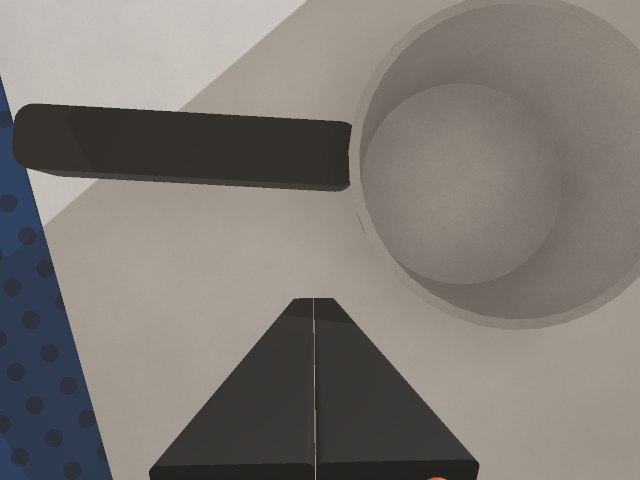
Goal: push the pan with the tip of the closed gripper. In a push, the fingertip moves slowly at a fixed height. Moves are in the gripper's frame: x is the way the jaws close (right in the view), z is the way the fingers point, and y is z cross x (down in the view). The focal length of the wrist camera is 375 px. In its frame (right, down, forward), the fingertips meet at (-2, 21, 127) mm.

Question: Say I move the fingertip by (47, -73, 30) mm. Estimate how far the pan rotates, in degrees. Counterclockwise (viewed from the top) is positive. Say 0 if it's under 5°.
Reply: -39
